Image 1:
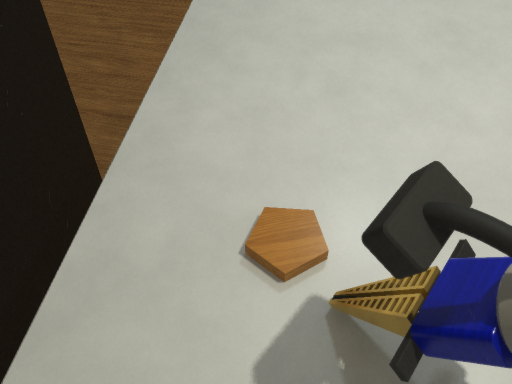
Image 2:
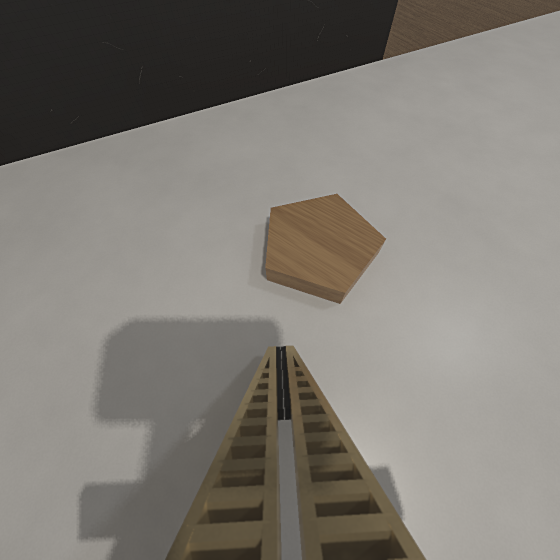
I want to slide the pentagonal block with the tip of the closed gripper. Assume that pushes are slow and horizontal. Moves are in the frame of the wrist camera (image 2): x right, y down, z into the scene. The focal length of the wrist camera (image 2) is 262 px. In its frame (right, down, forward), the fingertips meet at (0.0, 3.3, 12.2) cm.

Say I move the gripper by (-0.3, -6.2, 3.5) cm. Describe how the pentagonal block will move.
It slides, and turns clockwise by about 40° (seen from above).
